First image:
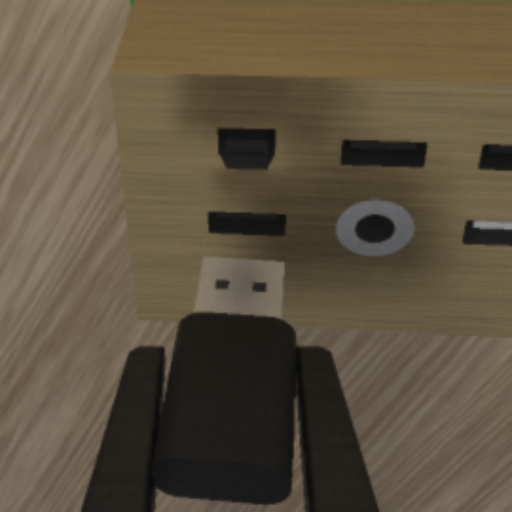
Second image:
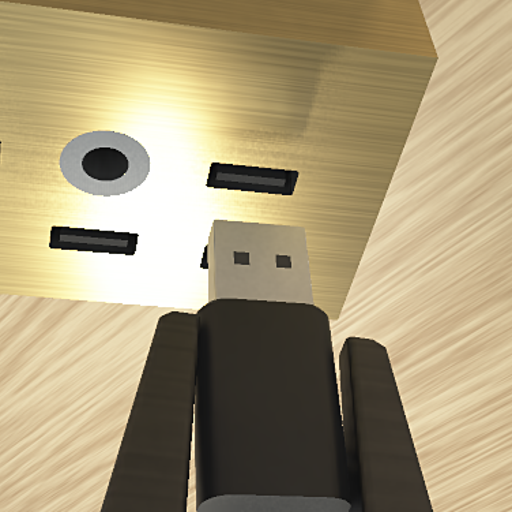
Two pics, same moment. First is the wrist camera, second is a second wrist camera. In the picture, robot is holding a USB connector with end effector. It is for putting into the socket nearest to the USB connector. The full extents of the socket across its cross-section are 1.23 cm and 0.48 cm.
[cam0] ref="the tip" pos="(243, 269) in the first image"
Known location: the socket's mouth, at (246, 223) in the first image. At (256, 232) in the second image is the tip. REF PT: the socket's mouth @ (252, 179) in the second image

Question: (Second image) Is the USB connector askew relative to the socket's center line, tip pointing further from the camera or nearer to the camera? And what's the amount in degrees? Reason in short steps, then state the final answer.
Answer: Tip at (256, 232)
30 mm back along its center line: (272, 473)
If it were straight, that would be at (271, 460)
The difference has a component of 13.7 px further from the camera
At about 5.29 px/mm, that's 13.7 / 5.29 = 2.6 mm
Its tail end leans asin(2.6 / 30) = 5° that way, so its tip points nearer to the camera
Answer: 5 degrees nearer
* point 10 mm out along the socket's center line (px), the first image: (243, 272)
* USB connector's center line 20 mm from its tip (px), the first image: (231, 380)
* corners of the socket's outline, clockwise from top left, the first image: (207, 211), (286, 214), (285, 236), (208, 233)
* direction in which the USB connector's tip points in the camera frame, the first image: [0.09, -0.47, 0.88]
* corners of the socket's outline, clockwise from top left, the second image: (211, 161), (299, 171), (292, 195), (205, 187)
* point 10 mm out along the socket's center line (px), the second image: (256, 235)
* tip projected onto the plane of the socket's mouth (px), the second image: (252, 179)
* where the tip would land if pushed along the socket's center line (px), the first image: (246, 223)
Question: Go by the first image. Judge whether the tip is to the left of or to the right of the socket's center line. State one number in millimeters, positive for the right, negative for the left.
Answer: 0.0
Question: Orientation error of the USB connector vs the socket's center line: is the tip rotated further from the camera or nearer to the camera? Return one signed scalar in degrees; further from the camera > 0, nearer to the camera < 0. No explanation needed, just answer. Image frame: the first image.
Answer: 5
